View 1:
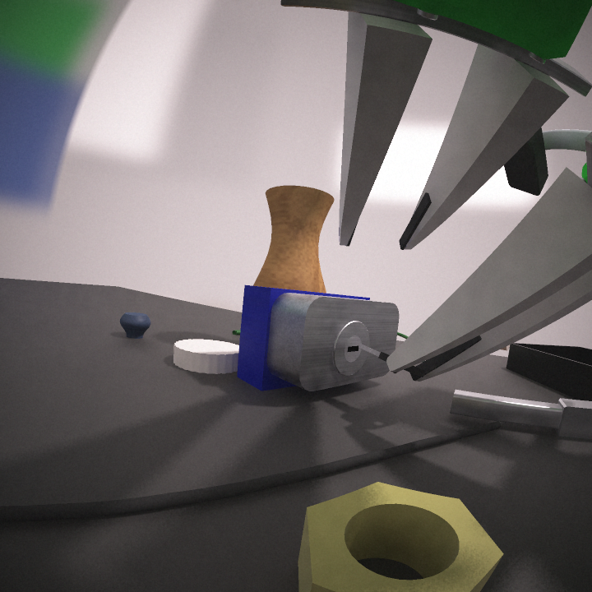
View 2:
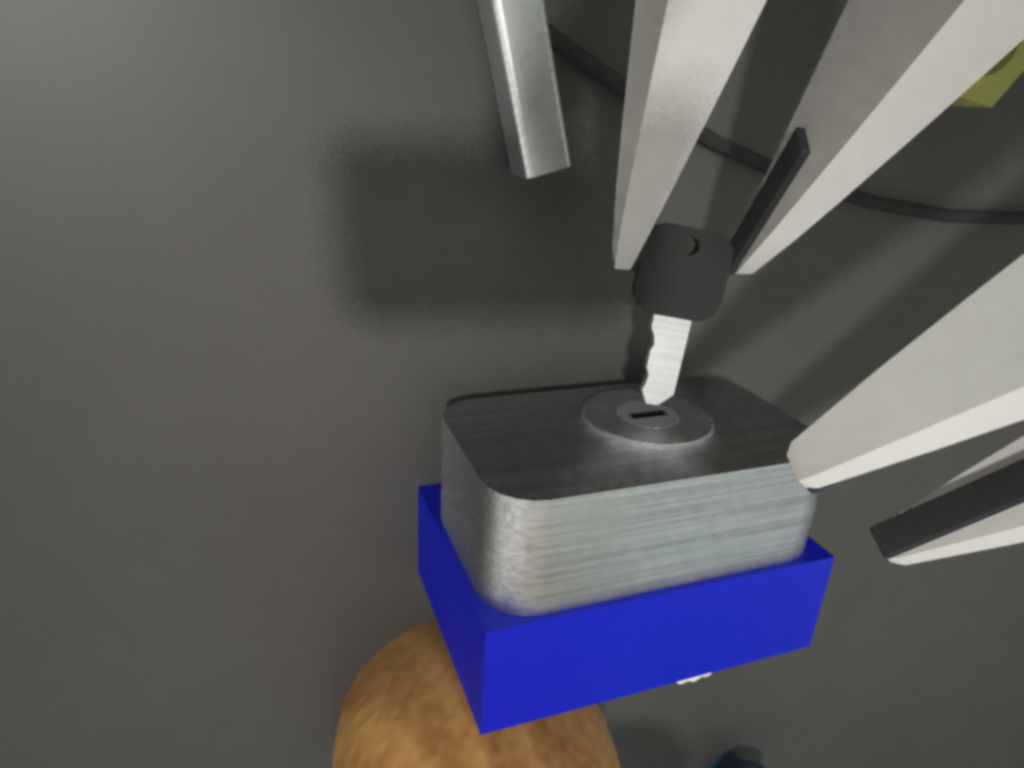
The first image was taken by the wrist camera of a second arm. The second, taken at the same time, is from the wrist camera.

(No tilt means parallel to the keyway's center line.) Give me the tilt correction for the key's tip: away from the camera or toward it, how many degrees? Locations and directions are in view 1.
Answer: Toward the camera, 8.7°

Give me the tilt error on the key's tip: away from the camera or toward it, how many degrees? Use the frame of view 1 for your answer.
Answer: Away from the camera, 8.7°

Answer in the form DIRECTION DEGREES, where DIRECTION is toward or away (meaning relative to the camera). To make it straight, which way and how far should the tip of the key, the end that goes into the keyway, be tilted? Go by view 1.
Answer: toward 8.7

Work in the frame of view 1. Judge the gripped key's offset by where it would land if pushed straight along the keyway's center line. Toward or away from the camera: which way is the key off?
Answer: Away from the camera

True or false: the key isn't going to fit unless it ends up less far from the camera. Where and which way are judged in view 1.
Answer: True

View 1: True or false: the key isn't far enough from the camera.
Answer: False

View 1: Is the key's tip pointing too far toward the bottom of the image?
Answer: No

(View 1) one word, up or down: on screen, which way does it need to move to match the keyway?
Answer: down

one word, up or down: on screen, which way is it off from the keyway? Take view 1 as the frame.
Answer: up

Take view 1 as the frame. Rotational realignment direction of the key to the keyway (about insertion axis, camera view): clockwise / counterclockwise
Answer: counterclockwise

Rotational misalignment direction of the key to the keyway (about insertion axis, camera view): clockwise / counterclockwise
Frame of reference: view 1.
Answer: clockwise
